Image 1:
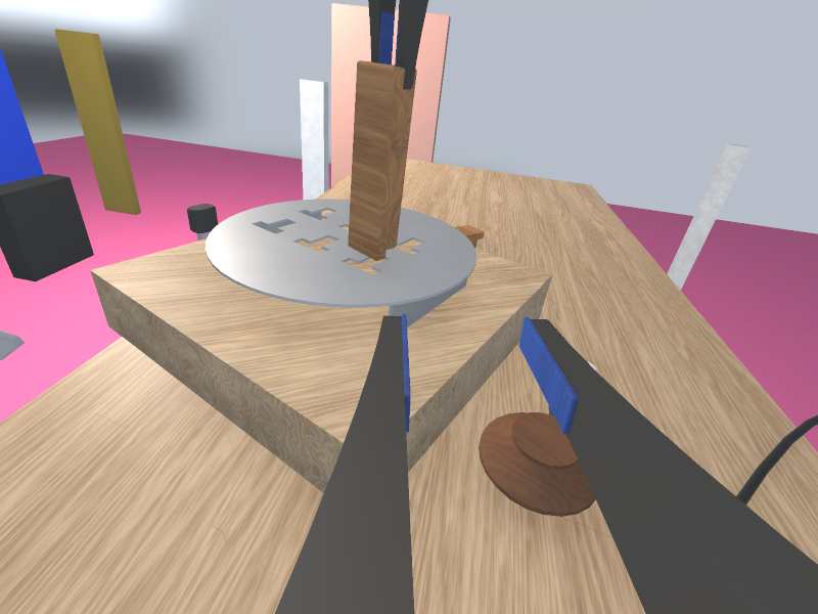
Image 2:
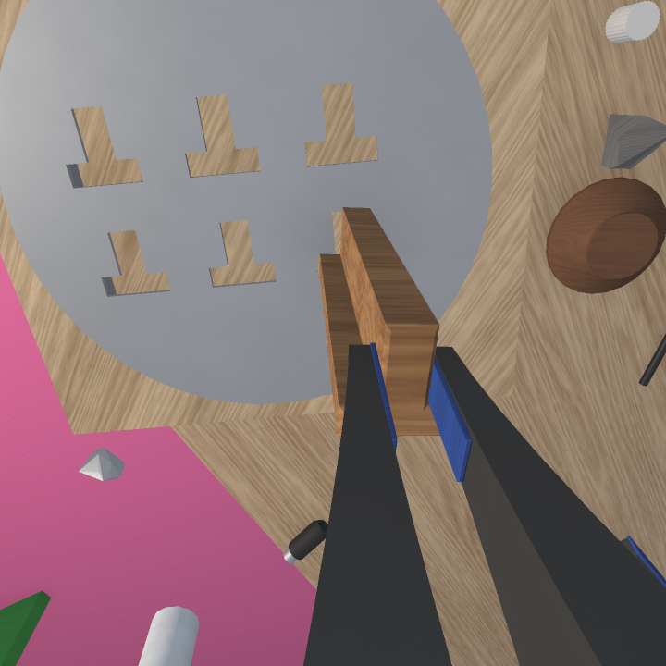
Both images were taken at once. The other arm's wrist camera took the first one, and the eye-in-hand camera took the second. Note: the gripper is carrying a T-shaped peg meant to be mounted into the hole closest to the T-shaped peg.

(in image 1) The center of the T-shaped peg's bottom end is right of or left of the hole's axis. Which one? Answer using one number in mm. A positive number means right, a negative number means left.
4.6
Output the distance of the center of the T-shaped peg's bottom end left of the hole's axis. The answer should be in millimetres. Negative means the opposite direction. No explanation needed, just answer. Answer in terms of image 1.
-4.6
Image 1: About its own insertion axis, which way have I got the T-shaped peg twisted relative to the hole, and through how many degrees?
Clockwise, through 7.2 degrees.
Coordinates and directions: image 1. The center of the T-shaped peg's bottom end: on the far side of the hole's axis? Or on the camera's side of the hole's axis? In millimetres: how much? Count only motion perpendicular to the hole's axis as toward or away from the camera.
far side, 2.0 mm
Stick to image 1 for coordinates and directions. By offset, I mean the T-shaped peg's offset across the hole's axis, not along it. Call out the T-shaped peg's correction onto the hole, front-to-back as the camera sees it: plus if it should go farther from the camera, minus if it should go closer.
-2.0 mm
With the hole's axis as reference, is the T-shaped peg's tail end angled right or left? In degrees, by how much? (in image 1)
right, 1.4°
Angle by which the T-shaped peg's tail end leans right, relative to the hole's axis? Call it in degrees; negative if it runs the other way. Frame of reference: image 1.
1.4
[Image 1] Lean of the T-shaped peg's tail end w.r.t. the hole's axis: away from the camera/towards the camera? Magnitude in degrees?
towards, 1.1°
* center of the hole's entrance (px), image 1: (370, 261)
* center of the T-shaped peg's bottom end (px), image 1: (376, 249)
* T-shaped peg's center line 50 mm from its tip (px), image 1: (382, 188)
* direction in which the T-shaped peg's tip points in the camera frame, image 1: [-0.12, 0.84, 0.52]
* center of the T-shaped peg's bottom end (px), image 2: (353, 241)
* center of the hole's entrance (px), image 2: (348, 244)
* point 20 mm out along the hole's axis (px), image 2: (350, 256)
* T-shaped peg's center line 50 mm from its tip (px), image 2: (366, 275)
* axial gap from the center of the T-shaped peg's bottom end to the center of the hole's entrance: 10.4 mm
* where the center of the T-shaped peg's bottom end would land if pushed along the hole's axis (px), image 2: (352, 235)
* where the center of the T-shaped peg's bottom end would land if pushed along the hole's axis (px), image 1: (375, 261)
